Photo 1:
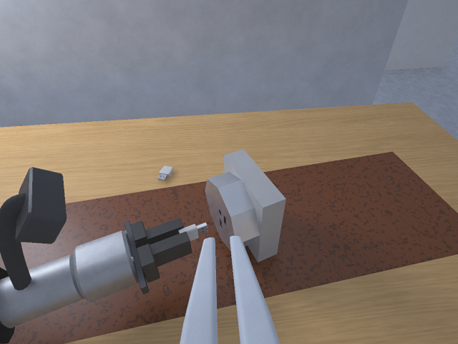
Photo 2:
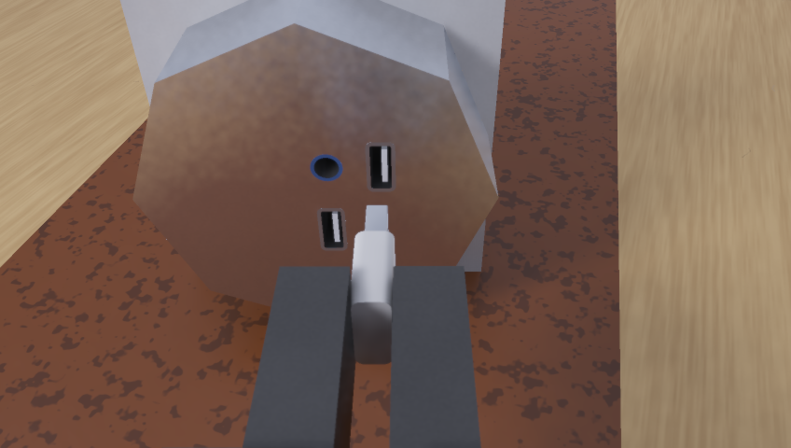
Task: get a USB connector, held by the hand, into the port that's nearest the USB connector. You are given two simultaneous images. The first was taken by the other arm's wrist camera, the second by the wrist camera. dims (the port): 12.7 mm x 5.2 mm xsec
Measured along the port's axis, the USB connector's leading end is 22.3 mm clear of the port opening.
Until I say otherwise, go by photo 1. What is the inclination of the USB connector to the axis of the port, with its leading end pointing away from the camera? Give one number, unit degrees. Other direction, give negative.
0

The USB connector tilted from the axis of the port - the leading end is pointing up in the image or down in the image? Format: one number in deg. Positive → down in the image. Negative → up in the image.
0
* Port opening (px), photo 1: (224, 220)
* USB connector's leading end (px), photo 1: (206, 227)
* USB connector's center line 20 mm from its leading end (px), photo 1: (190, 233)
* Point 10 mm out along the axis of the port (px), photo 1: (216, 223)
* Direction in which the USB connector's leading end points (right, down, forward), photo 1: [0.90, -0.29, 0.31]
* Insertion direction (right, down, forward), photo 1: [0.90, -0.29, 0.31]
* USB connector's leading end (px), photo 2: (377, 226)
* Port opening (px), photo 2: (380, 167)
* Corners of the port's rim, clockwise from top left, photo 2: (369, 145), (391, 145), (392, 188), (371, 188)
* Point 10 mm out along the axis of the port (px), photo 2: (379, 192)
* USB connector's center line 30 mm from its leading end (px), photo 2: (372, 330)
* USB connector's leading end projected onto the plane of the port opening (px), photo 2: (380, 167)
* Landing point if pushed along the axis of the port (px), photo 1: (224, 220)
